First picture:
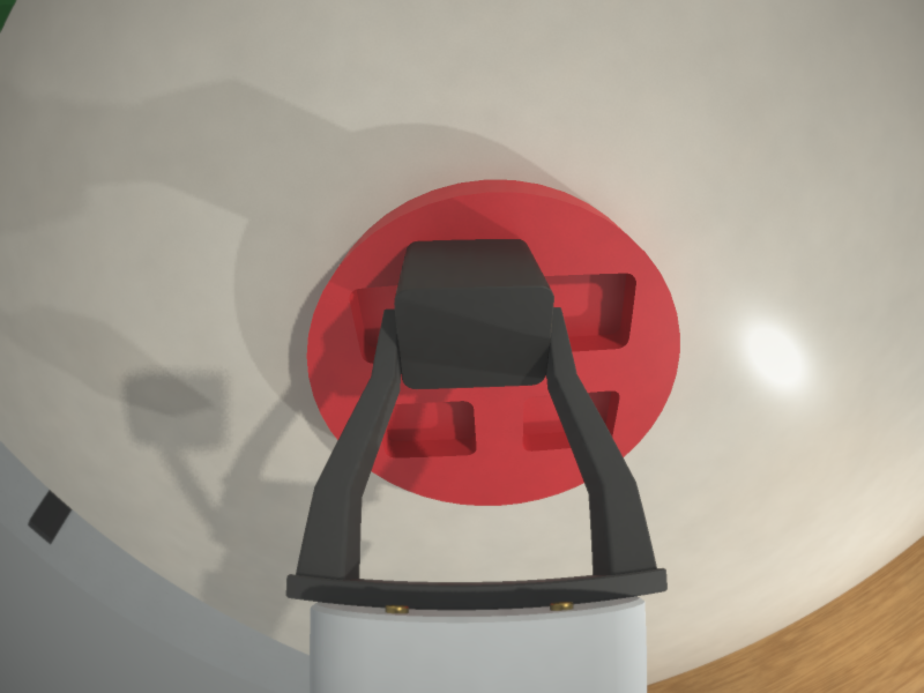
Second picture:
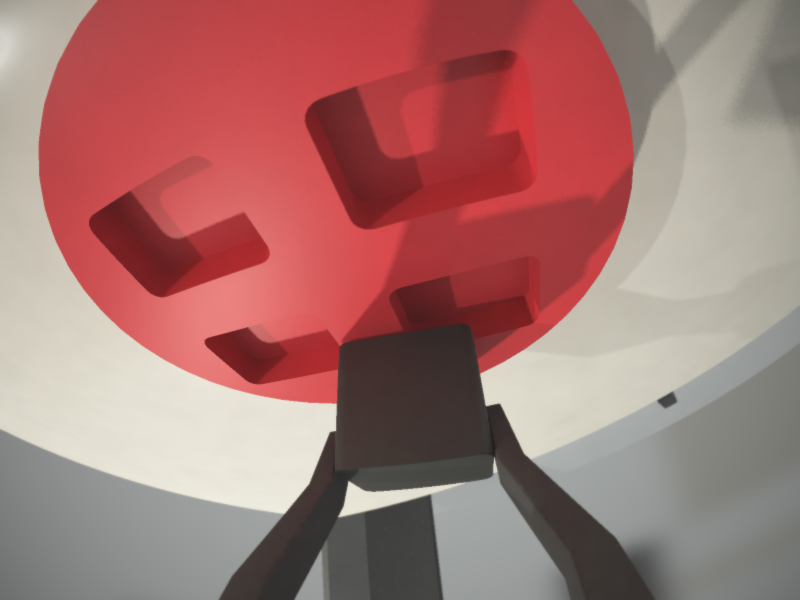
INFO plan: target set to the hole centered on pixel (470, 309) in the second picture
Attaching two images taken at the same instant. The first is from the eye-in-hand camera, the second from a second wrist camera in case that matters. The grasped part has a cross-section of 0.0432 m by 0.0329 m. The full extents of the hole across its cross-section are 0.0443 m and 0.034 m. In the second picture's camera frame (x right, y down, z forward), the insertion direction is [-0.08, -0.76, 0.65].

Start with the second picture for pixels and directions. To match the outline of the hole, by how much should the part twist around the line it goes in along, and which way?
Anticlockwise, 3°.
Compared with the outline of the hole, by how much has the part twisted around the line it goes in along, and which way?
Clockwise, 3°.
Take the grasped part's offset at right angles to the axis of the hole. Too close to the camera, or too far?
Too far.
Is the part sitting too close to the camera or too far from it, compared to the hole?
Too far
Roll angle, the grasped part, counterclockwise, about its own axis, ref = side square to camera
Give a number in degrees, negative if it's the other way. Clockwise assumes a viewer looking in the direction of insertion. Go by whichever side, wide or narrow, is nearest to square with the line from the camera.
9
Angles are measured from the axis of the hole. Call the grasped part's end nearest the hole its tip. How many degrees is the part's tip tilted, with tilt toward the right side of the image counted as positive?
2°
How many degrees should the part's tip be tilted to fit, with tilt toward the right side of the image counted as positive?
-2°
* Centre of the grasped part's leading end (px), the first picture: (467, 282)
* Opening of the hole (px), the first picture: (410, 324)
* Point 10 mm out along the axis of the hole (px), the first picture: (407, 338)
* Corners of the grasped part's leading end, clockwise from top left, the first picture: (405, 241), (529, 238), (524, 320), (411, 324)
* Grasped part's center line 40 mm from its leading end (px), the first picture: (474, 339)
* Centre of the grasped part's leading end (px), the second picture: (411, 359)
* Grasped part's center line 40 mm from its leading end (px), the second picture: (420, 473)
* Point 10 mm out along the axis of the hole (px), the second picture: (477, 335)
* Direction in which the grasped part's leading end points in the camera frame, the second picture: [-0.05, -0.77, 0.64]
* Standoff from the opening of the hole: 2.1 mm
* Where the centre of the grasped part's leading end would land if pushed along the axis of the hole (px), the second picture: (411, 353)
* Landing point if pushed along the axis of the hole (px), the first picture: (467, 280)
